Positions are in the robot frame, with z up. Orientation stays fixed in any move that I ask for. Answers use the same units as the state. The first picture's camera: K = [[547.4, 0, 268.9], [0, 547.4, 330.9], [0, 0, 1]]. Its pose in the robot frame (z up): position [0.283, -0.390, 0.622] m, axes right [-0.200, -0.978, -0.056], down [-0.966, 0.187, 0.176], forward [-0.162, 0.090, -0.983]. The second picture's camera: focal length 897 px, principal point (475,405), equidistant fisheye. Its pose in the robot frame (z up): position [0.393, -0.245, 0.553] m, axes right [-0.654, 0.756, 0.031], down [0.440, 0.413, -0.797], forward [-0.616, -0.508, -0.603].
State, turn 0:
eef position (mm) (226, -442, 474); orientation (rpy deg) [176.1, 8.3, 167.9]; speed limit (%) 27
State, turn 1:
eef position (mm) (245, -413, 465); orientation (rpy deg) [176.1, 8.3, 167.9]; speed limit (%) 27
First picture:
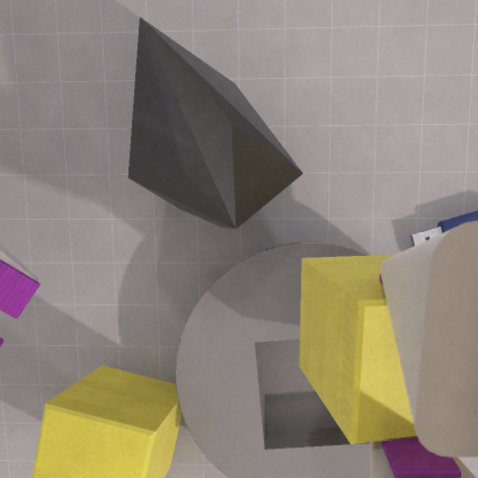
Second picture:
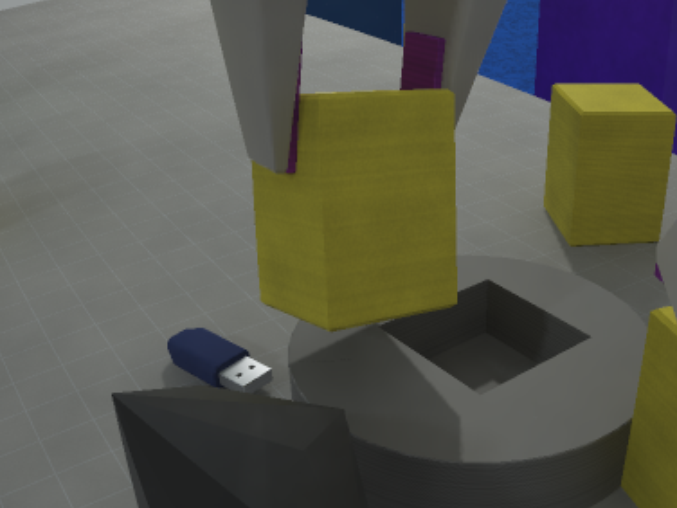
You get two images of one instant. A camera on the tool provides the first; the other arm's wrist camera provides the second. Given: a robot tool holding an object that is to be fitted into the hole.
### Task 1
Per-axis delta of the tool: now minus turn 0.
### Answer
(19, 29, -9)
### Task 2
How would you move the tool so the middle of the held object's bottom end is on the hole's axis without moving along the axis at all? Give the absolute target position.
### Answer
(213, -394, 465)
